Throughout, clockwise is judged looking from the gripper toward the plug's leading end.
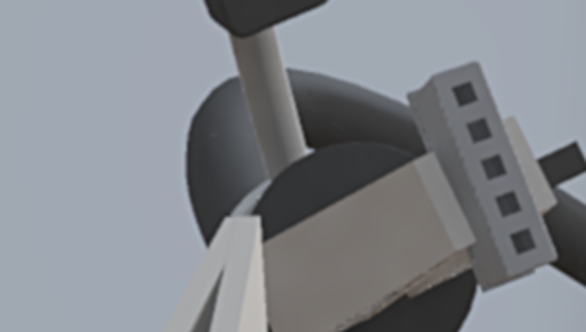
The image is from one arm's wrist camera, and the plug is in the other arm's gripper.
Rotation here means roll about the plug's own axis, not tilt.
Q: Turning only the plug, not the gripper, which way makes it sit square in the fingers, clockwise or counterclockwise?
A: Clockwise

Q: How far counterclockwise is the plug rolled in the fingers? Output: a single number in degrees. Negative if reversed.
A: +5
